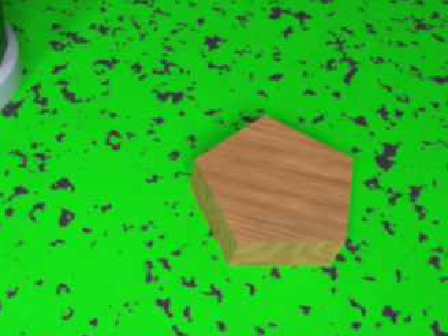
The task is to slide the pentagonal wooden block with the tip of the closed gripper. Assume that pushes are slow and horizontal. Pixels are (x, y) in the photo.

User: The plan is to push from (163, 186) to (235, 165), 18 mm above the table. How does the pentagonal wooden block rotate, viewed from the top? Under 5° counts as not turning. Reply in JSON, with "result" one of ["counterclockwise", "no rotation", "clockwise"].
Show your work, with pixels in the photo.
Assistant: In the photo, it goes mostly right.
The center of mass is at (272, 194). Projected to the push's height, it's at (275, 187).
The push's line passes above the center of mass.
Pushing right, above the center of mass, turns it clockwise.
Answer: {"result": "clockwise"}
